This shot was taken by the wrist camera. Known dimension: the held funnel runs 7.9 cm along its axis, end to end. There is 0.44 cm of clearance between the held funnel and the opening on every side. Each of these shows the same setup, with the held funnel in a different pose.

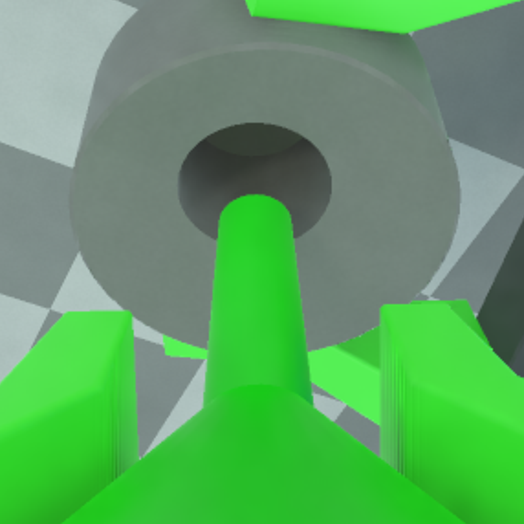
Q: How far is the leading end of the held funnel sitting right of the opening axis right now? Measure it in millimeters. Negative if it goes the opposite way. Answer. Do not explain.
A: 0.0
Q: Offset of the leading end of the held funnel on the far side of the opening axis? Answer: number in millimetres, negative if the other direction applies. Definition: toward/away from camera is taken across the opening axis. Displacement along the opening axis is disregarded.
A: 0.0
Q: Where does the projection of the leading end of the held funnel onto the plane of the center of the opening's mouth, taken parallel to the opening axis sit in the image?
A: [254, 188]
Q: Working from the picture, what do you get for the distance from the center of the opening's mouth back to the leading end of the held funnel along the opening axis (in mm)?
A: 7.5

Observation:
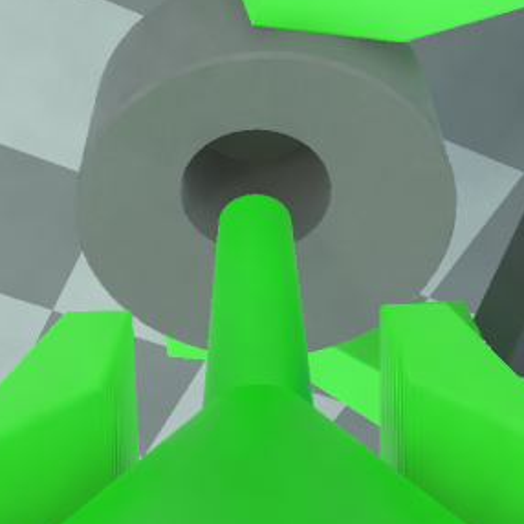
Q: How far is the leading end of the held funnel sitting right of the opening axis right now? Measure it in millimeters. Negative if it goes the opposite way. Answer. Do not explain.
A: -0.1
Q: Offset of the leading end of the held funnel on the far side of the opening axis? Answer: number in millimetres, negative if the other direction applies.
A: -2.3
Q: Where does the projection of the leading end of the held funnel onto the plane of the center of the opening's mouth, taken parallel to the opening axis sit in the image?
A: [254, 178]
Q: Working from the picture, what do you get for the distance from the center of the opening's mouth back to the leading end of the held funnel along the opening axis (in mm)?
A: 9.7

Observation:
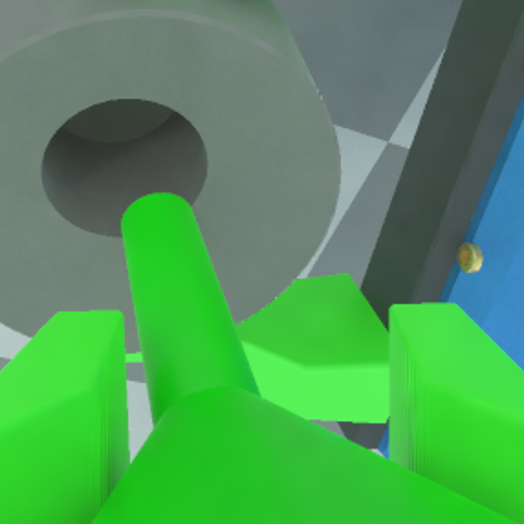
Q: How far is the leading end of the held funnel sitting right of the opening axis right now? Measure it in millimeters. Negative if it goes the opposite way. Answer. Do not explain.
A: 2.8
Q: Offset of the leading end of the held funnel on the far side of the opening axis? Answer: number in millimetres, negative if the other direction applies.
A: 6.3
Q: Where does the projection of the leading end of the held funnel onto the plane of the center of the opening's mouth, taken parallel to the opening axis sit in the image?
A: [155, 208]
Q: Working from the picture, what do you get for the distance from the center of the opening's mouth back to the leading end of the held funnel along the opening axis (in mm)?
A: 2.9

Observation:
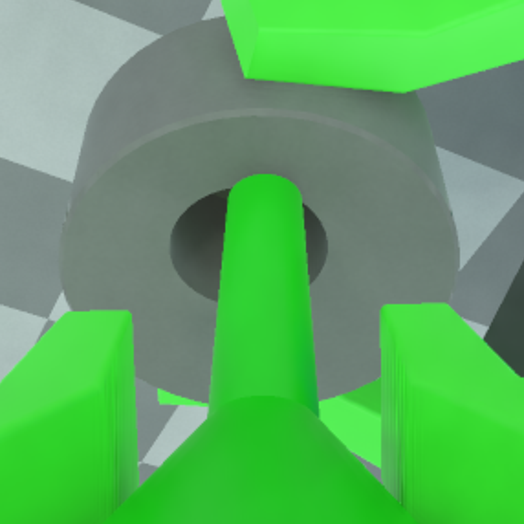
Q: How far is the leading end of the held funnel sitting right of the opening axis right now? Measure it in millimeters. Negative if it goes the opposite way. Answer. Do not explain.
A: 2.1
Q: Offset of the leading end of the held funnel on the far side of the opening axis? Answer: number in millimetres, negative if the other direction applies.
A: -8.3
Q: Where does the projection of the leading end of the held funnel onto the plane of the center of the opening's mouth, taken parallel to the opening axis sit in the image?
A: [265, 197]
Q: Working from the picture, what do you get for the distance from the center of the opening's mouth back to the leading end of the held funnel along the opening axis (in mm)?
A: 0.6

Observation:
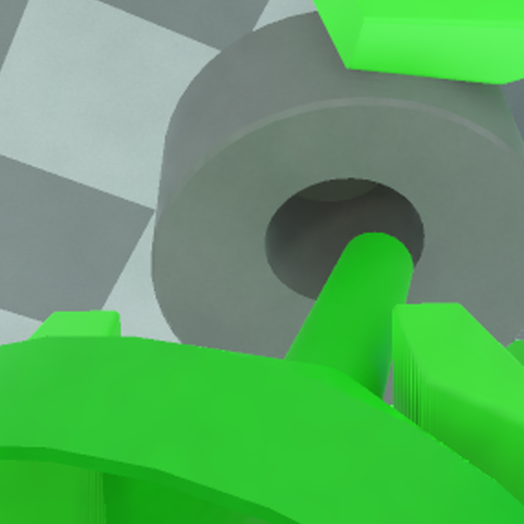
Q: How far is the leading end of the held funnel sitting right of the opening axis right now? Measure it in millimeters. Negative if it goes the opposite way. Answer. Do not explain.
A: 3.7
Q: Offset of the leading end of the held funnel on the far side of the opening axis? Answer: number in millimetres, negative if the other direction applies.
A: 2.7
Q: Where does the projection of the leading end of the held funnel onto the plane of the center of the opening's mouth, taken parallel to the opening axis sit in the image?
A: [375, 255]
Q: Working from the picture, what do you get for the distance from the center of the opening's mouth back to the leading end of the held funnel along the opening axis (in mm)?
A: 1.7
